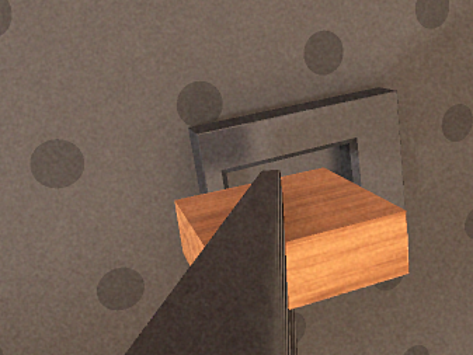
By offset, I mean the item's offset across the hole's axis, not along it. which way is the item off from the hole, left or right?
left

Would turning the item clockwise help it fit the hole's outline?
No.

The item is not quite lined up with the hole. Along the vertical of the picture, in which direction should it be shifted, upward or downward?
Downward

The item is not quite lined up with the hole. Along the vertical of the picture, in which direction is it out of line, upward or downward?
Upward
